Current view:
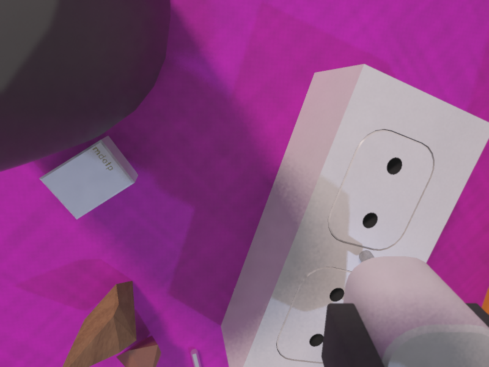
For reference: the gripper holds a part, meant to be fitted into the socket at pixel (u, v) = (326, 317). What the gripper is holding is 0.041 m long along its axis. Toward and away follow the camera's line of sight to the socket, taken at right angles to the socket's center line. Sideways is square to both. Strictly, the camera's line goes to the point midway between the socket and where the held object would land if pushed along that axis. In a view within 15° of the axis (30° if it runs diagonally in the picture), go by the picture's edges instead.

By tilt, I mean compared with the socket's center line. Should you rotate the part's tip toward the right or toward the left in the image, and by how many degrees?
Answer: Toward the left, 12.1°
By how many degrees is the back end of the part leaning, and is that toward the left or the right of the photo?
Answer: 12.1°, toward the left.
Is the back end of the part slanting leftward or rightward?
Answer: It slants leftward.
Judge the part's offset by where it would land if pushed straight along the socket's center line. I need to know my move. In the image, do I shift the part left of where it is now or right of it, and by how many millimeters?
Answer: Left of it, 18 mm
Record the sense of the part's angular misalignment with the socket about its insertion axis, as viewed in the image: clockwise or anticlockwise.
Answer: anticlockwise
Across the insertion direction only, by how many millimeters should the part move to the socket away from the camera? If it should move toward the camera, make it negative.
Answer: +5 mm
